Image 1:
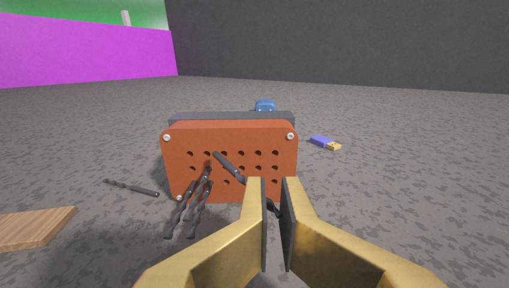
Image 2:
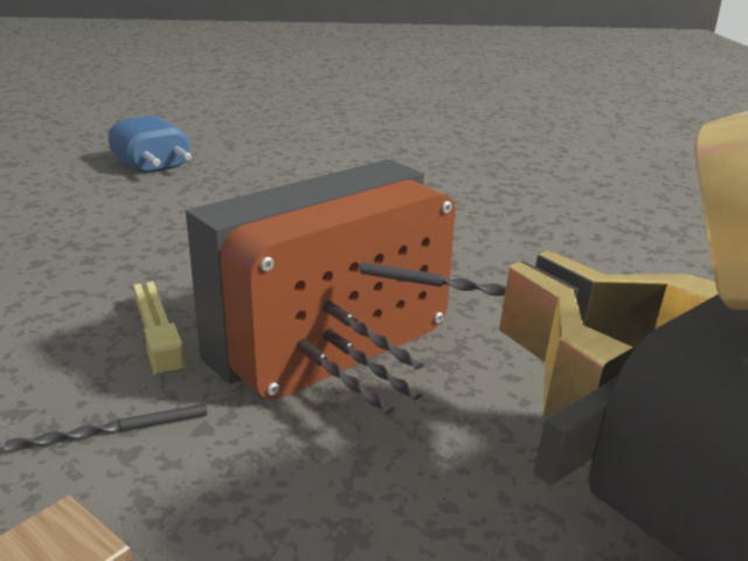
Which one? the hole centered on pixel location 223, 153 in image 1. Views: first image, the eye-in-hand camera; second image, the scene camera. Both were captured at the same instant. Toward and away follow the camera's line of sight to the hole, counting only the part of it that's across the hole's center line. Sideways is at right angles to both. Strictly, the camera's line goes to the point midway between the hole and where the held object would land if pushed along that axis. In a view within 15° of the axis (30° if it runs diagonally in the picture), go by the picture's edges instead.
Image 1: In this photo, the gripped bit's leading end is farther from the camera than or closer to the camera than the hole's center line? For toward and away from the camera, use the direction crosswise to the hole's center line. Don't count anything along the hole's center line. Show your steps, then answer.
Image 1: leading end at [215, 153], hole at [223, 153]
Image 2: leading end at [361, 267], hole at [353, 268]
Let g be the gap along the axis, d the offset away from image 1's camera, and s the offset to the right in image 1
s ≈ -5.1 mm
In image 1 it looks 1.3 mm out along the axis: 0.47 g + 0.88 d + 0.04 s = 1.3
In image 2 it looks 2.0 mm out along the axis: 0.72 g + 0.19 d + 0.67 s = 2.0
Solving: g = 8.2 mm, d = -2.7 mm
So: closer
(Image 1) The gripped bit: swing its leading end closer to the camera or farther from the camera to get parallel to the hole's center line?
closer
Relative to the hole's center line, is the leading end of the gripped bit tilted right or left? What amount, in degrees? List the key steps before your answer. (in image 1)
Leading end at [215, 153]
50 mm back along its center line: [263, 199]
If it were straight, that would be at [189, 214]
The difference has a component of 65.7 px right
At about 2.6 px/mm, that's 65.7 / 2.6 = 25.3 mm
Its tail end leans asin(25.3 / 50) = 30° that way, so its leading end points left
So: 30 degrees left
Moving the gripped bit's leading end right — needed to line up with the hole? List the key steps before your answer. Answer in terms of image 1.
Leading end at [215, 153], hole at [223, 153]
Gap along the axis ≈ 8.2 mm
Pushed straight in, it lands at [217, 147]
Its miss has a component of 8.0 px left
Scale that way ≈ 1.57 px/mm
Offset = 8.0 / 1.57 = 5.1 mm
So: yes
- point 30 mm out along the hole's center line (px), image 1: [215, 180]
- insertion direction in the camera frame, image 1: [0.00, -0.40, 0.92]
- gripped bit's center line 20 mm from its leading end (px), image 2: [420, 277]
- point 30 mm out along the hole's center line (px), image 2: [413, 302]
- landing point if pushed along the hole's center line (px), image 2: [345, 259]
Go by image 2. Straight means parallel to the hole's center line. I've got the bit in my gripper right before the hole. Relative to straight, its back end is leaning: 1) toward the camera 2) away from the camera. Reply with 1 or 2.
2
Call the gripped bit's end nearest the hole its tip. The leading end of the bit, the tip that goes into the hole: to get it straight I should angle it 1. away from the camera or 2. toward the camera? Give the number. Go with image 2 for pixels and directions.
1
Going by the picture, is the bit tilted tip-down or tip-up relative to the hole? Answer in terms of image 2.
tip-down
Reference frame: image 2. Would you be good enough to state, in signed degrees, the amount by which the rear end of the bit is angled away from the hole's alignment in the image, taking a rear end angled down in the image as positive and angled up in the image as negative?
-20°
